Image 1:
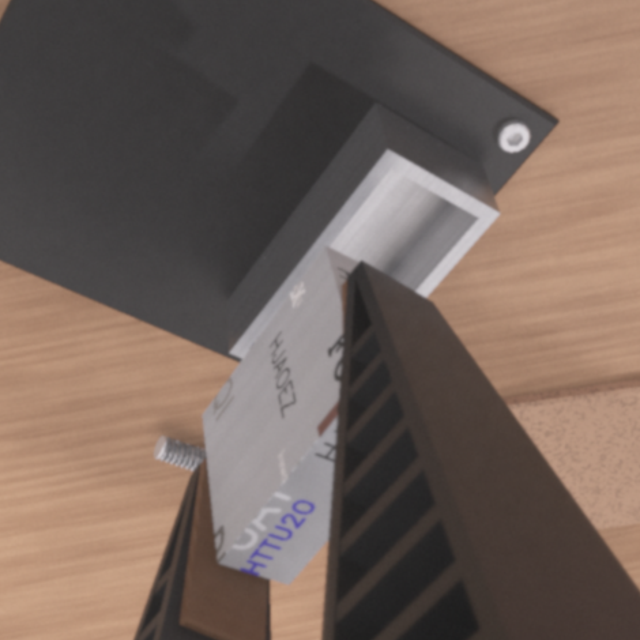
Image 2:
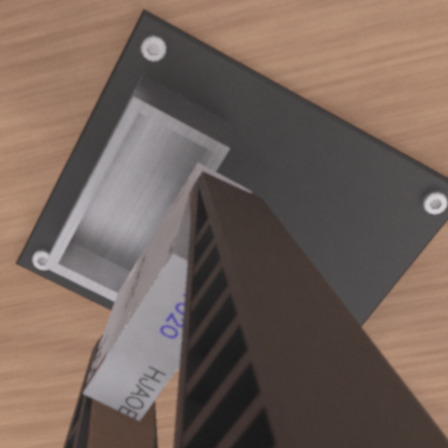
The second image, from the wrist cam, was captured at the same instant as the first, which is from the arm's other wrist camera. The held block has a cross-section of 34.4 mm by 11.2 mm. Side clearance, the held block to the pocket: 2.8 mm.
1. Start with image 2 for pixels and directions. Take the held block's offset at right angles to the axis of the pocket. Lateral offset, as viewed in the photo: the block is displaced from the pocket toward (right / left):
Right
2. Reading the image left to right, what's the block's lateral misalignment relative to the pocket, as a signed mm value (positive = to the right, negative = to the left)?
+11.2 mm
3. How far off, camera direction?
3.2 mm too close to the camera.
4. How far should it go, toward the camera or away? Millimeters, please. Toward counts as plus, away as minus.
-3.2 mm
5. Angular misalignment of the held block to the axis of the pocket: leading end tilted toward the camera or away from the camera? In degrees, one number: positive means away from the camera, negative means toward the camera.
-4
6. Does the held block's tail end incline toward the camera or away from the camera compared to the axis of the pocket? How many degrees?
Away, 4°
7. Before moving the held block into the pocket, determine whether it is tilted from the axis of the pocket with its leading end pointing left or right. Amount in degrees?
Right, 2°
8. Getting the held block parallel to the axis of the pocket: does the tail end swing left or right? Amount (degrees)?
Right, 2°
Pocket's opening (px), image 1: (359,285)
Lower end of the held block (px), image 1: (293,347)
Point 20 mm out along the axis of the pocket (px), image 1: (375,369)
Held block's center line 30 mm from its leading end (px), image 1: (323,489)
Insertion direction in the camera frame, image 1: [-0.11, -0.68, 0.73]
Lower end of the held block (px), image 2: (181,244)
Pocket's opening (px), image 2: (132,210)
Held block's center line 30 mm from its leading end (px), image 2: (155,342)
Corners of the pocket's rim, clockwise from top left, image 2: (138,112), (213,152), (126,297), (57,263)
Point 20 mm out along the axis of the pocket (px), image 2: (117,258)
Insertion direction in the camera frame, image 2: [0.10, -0.49, 0.86]
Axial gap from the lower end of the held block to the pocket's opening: 14.7 mm
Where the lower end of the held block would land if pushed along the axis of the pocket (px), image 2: (187,210)
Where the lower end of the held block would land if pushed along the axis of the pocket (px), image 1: (286,286)
